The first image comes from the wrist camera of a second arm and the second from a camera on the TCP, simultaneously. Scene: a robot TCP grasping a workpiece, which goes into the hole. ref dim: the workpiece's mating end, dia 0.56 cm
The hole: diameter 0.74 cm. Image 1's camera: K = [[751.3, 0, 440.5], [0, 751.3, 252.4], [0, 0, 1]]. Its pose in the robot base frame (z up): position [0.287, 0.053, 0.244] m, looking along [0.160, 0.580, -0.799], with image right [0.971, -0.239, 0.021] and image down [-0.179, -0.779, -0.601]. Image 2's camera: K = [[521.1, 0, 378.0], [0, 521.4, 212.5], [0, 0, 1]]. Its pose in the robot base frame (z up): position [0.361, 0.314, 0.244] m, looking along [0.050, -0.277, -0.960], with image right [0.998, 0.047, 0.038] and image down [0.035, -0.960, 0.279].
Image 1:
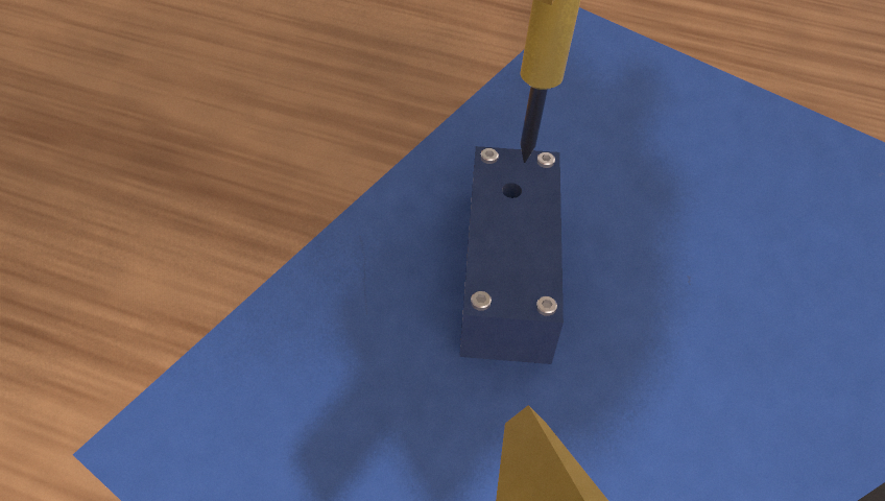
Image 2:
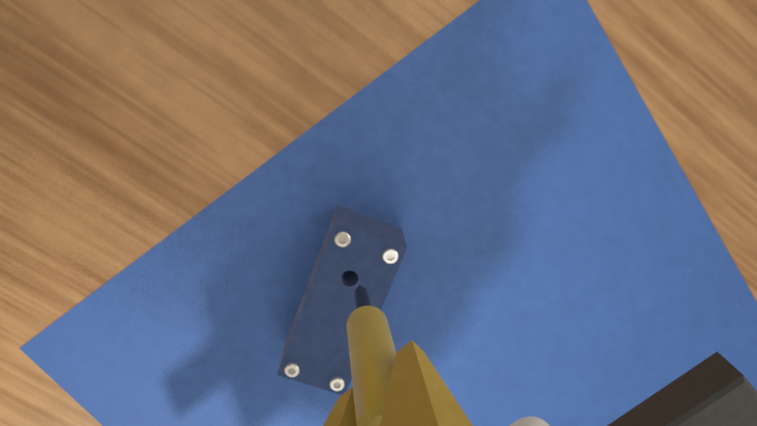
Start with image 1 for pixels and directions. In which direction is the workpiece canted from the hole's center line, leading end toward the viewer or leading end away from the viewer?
toward
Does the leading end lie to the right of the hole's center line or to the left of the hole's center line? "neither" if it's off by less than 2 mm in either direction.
right
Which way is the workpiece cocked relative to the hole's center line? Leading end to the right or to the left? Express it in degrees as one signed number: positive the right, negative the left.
-2
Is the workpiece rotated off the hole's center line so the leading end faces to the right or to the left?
left
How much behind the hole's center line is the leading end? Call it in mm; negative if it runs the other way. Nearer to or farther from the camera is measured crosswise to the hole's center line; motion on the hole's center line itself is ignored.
3.5
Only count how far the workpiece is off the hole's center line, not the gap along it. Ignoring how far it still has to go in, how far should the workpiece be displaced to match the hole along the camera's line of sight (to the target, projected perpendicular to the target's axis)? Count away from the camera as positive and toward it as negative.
-3.5 mm
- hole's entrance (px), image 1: [511, 190]
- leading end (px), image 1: [524, 161]
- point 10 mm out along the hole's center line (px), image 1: [514, 171]
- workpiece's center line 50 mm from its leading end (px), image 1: [548, 40]
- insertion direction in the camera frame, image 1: [-0.02, 0.60, 0.80]
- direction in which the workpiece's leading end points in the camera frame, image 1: [-0.07, 0.66, 0.75]
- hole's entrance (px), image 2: [349, 278]
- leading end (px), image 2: [359, 286]
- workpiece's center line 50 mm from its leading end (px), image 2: [370, 342]
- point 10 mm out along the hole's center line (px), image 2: [349, 288]
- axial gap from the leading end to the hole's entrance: 12.0 mm
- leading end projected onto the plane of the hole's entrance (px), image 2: [359, 274]
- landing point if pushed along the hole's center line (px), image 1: [520, 184]
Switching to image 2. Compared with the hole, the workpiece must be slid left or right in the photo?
Left
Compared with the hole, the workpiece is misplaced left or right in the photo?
Right
